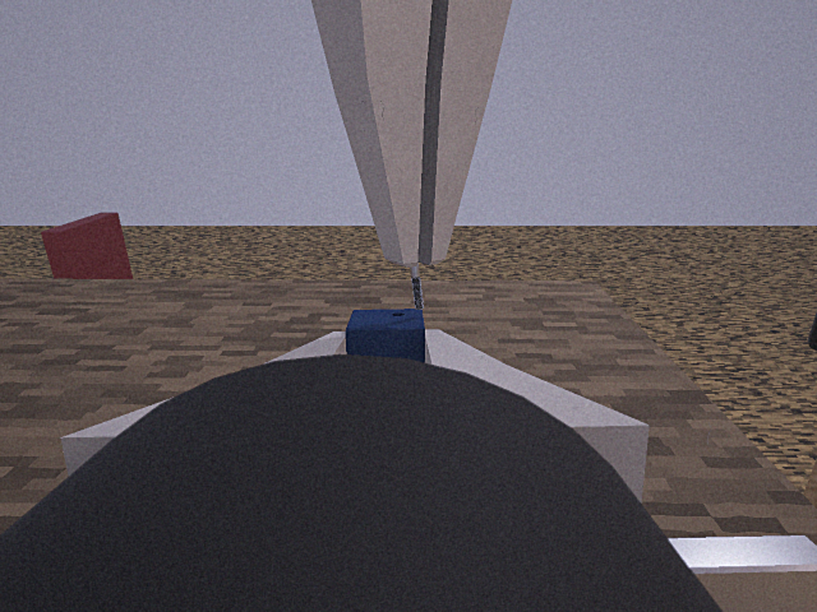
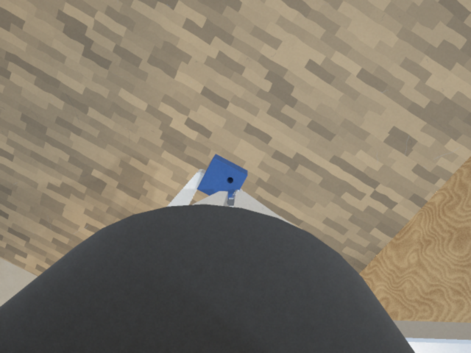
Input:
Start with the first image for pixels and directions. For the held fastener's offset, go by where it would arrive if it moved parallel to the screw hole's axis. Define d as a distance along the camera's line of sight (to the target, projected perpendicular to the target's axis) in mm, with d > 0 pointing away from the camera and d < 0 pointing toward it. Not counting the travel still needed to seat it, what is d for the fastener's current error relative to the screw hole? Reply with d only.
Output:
-3.7
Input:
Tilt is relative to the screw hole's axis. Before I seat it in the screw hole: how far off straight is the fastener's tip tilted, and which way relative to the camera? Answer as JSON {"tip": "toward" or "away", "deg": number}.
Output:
{"tip": "away", "deg": 4}
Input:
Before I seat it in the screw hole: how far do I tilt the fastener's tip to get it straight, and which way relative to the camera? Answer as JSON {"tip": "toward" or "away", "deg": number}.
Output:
{"tip": "toward", "deg": 4}
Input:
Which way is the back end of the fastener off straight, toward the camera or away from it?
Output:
Toward the camera, by 4°.
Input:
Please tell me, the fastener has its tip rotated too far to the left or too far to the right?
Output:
Too far to the right.
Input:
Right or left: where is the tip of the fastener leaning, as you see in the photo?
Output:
right
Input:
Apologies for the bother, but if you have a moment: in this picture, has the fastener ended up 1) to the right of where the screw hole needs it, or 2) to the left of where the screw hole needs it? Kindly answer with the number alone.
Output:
1
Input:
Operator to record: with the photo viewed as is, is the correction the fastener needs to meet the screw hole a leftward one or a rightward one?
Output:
Leftward
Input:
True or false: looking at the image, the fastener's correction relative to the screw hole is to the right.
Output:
False
